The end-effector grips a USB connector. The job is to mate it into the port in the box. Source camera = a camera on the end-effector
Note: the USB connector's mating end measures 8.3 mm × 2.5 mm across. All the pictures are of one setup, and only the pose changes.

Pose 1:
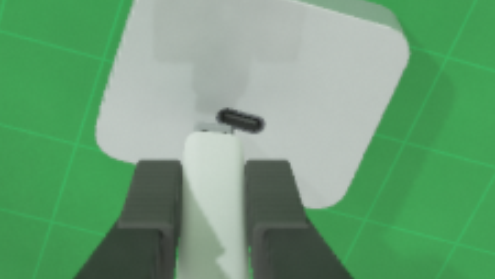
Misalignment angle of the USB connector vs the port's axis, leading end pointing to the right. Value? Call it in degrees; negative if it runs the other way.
0
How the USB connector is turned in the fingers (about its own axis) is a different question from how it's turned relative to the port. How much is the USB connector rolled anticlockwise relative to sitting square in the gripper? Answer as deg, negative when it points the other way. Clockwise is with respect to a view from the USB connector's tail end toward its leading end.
-7
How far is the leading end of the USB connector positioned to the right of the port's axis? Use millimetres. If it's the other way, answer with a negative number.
-5.5

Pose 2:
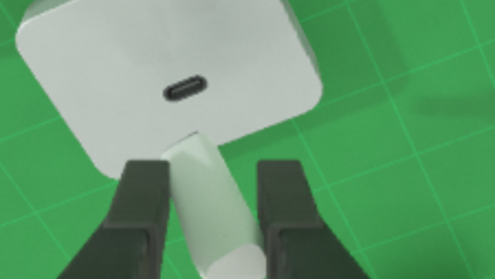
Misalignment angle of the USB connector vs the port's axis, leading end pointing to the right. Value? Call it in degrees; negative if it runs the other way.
-11
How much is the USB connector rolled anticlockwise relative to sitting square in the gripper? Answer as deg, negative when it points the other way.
+27
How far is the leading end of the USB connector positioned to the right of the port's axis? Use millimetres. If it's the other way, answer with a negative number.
+0.2

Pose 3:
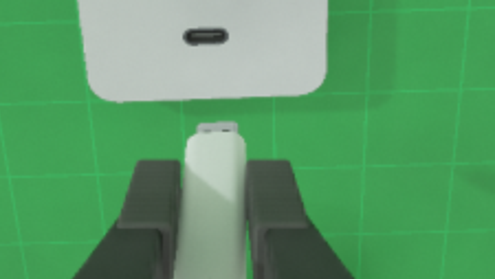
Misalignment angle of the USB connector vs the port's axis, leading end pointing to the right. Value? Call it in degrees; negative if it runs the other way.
+2
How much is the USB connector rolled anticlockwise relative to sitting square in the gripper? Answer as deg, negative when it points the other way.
+5
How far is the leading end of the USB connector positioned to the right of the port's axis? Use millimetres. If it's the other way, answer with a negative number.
+2.6

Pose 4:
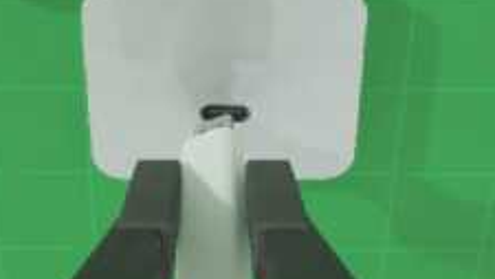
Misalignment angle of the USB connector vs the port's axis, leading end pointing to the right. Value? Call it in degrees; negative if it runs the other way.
0
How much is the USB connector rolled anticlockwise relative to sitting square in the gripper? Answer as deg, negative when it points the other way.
+24
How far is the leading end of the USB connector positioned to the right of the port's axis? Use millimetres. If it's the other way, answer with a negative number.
-2.4
